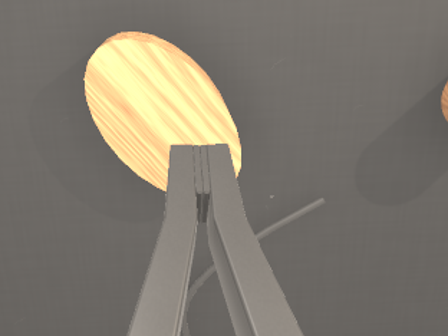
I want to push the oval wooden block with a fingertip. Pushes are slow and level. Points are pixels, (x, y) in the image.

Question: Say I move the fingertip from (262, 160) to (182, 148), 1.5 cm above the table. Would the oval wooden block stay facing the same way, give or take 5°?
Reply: No
